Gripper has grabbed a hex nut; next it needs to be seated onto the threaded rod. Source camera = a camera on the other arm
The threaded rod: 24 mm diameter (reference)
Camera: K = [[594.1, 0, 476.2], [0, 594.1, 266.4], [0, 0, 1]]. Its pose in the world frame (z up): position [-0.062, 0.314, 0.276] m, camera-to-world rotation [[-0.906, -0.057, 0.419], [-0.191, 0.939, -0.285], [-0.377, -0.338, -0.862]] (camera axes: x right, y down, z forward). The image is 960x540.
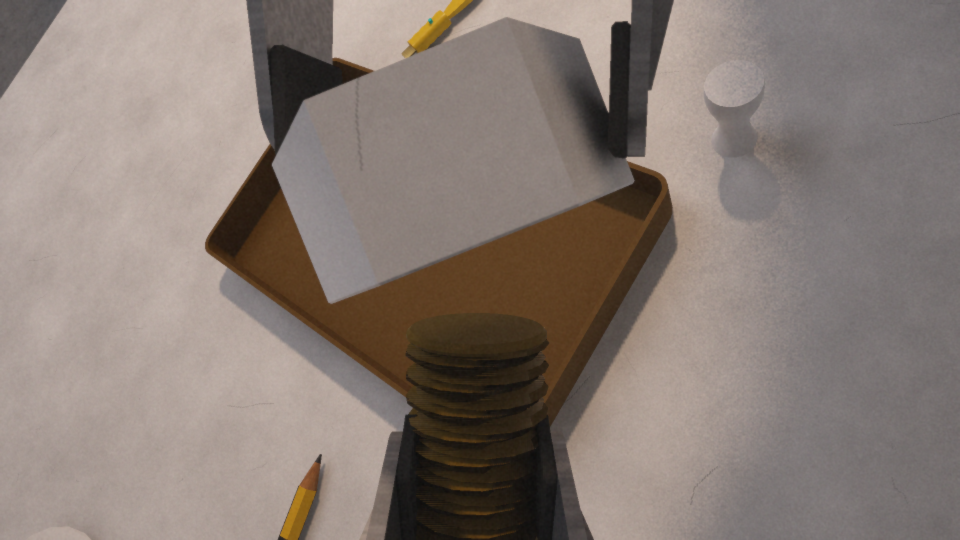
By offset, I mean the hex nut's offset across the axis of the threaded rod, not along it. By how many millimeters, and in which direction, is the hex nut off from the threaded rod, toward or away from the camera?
15.5 mm toward the camera

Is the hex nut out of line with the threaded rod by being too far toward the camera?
Yes

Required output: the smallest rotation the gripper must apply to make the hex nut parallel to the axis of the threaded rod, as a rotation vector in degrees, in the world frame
[5, -10, -20]

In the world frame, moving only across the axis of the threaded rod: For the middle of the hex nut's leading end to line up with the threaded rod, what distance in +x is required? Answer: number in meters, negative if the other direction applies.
0.0071

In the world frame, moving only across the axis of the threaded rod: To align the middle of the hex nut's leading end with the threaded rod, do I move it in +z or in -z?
-z

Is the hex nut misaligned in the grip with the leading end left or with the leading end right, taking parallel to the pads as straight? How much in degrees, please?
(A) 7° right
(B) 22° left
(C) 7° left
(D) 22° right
D

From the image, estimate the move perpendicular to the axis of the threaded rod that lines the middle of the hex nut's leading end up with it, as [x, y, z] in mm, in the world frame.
[7.1, -6.2, -12.3]

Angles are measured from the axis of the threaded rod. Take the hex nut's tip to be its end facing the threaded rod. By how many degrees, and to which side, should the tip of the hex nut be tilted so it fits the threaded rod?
22° to the left

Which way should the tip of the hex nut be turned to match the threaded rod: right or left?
Left

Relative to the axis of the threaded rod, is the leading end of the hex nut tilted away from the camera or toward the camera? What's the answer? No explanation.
Toward

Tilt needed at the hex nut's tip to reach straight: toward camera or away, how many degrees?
Away, 5°

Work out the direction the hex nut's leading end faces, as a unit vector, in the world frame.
[-0.37, 0.79, -0.49]
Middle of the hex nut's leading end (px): (480, 244)
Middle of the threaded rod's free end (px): (476, 326)
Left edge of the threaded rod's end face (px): (410, 326)
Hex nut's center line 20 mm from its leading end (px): (425, 104)
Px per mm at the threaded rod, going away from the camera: 1.4
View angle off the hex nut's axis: 90°
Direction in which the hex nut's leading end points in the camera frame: [0.37, 0.93, 0.04]
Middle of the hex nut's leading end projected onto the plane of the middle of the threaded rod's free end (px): (480, 353)
